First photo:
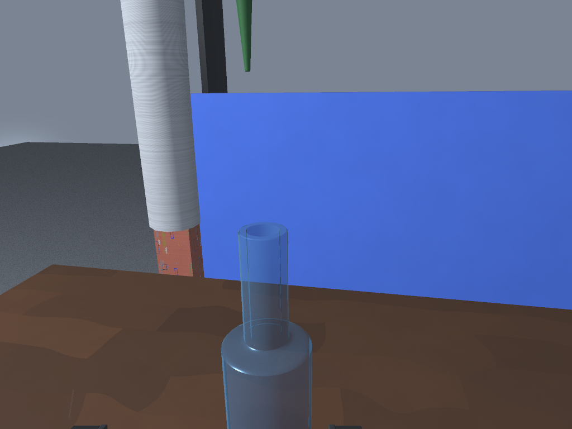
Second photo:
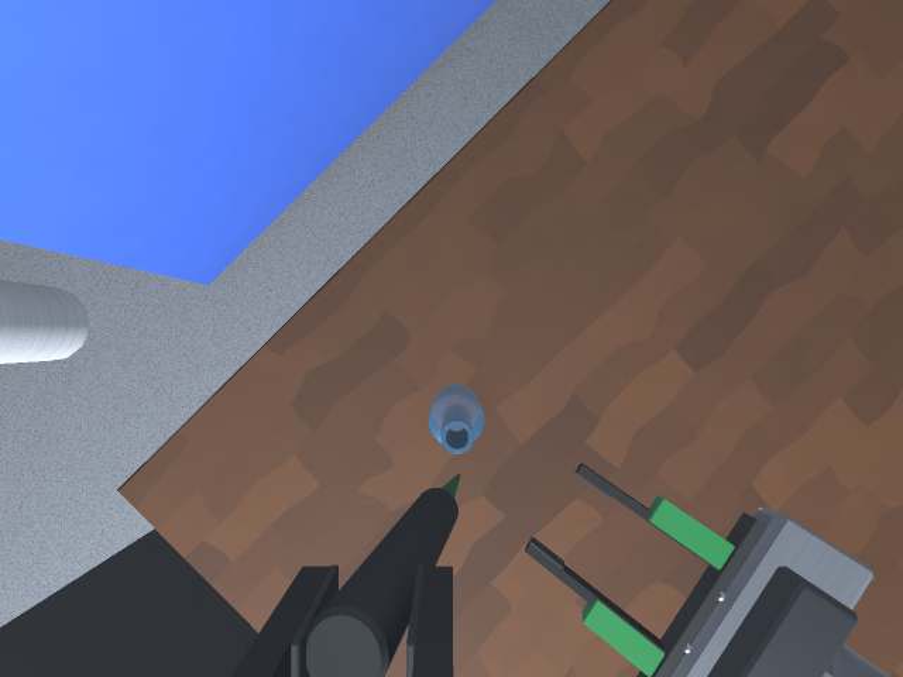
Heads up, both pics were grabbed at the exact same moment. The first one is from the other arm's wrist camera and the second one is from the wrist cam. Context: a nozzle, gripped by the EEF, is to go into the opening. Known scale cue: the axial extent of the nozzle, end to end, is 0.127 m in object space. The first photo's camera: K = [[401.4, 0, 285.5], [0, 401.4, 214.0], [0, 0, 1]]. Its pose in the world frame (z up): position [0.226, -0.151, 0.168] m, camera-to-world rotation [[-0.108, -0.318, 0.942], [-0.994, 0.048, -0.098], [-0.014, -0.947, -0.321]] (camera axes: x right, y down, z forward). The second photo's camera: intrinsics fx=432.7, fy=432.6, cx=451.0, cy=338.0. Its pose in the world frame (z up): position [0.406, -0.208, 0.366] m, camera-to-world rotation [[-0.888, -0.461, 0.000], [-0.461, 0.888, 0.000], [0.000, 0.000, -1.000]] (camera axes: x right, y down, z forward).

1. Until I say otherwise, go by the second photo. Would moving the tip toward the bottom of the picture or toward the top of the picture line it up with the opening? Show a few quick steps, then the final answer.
Tip at (458, 476), opening at (457, 437)
Gap along the axis ≈ 59.9 mm
Pushed straight in, it lands at (456, 443)
Its miss has a component of 6.3 px toward the bottom of the picture
Scale that way ≈ 1.69 px/mm
Offset = 6.3 / 1.69 = 3.7 mm
Final answer: Up
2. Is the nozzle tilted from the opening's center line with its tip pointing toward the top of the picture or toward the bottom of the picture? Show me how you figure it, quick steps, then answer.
Tip at (458, 476)
50 mm back along its center line: (436, 510)
If it were straight, that would be at (461, 523)
The difference has a component of 11.8 px toward the top of the picture
At about 2.96 px/mm, that's 11.8 / 2.96 = 4.0 mm
Its back end leans asin(4.0 / 50) = 5° that way, so its tip points toward the bottom of the picture
Final answer: Down
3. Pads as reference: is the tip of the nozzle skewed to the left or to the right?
Right
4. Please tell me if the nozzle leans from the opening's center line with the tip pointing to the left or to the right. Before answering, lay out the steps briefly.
Tip at (458, 476)
50 mm back along its center line: (436, 510)
If it were straight, that would be at (461, 523)
The difference has a component of 24.4 px to the left
At about 2.96 px/mm, that's 24.4 / 2.96 = 8.2 mm
Its back end leans asin(8.2 / 50) = 9° that way, so its tip points to the right
Final answer: Right
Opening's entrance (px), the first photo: (262, 230)
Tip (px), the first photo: (247, 71)
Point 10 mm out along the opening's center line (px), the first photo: (261, 206)
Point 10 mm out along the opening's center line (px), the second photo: (457, 441)
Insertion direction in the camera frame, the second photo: [0.00, 0.00, 1.00]
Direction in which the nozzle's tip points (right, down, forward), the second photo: [0.17, 0.08, 0.98]
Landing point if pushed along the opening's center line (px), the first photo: (254, 232)
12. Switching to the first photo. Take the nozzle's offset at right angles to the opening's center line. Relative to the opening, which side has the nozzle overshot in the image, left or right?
Left
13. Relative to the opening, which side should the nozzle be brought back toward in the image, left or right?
Right
